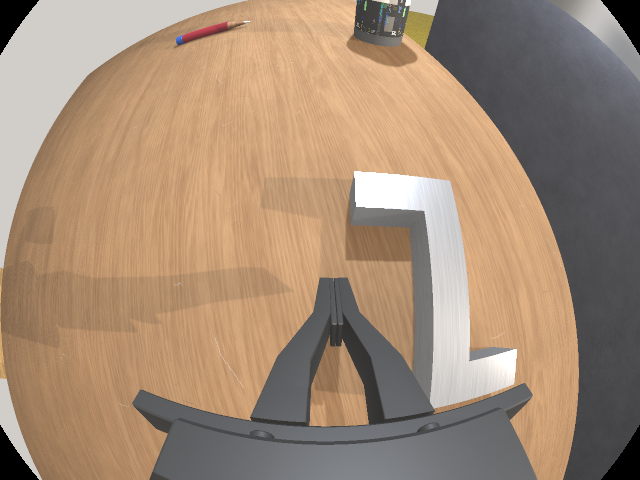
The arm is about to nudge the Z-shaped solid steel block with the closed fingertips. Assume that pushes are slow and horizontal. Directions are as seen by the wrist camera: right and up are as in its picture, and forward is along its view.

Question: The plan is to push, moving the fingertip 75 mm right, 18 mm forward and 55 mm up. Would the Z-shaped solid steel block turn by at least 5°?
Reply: Yes.

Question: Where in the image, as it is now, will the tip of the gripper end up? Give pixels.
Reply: (450, 188)

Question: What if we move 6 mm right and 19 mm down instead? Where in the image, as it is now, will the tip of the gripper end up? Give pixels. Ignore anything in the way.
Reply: (345, 326)

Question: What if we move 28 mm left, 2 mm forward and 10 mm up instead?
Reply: (274, 267)

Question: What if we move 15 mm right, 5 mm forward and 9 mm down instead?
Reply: (361, 303)

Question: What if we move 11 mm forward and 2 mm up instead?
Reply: (332, 279)
